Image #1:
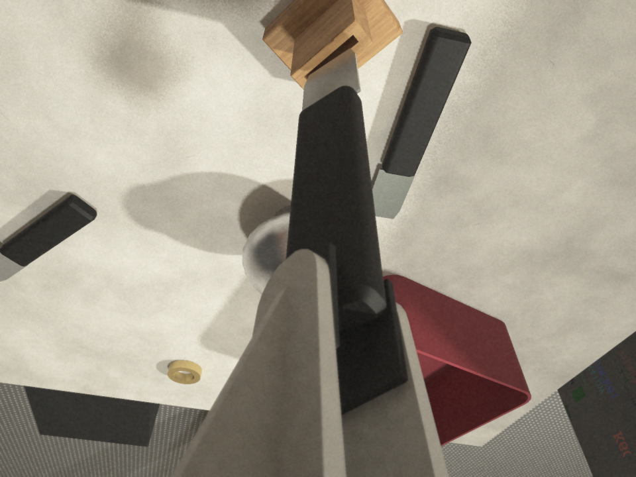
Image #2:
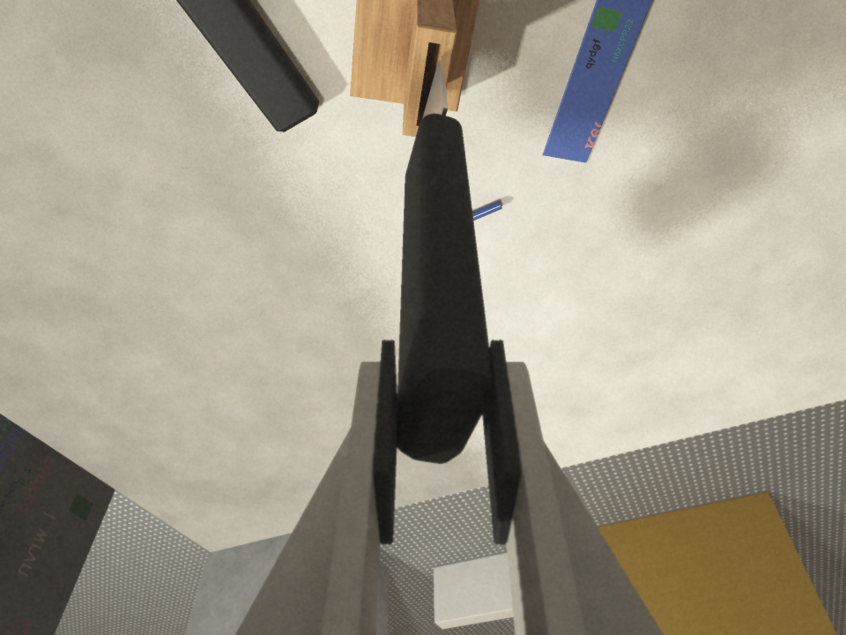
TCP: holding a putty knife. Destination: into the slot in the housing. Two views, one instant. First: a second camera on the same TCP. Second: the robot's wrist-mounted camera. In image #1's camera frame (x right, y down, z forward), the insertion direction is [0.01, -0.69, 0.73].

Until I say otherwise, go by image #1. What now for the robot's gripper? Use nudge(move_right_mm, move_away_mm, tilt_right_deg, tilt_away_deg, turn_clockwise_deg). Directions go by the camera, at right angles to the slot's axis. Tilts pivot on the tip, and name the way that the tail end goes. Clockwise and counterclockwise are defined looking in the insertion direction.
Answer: nudge(0.5, 0.6, 0, 0, -7)
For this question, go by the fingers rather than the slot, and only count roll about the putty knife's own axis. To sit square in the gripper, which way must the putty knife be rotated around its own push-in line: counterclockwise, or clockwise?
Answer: It must be rotated counterclockwise, by 15 degrees.
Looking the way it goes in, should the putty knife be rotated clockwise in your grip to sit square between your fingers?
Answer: No
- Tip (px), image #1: (329, 62)
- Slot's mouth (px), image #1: (330, 59)
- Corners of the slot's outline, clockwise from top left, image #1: (303, 76), (353, 34), (358, 41), (309, 83)
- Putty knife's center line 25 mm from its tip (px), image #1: (329, 91)
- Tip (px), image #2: (430, 92)
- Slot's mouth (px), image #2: (427, 86)
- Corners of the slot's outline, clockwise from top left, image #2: (428, 42), (440, 44), (427, 127), (416, 125)
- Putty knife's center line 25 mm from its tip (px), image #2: (431, 130)
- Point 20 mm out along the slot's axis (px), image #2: (428, 115)
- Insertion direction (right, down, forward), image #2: [0.00, -0.68, 0.73]
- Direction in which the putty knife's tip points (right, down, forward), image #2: [-0.01, -0.67, 0.74]
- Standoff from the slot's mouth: 4.0 mm
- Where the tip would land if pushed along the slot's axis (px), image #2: (430, 87)
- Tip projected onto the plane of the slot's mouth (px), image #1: (329, 58)
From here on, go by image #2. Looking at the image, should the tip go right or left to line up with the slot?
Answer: Left
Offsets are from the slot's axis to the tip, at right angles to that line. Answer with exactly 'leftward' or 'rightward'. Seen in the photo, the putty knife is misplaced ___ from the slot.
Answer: rightward
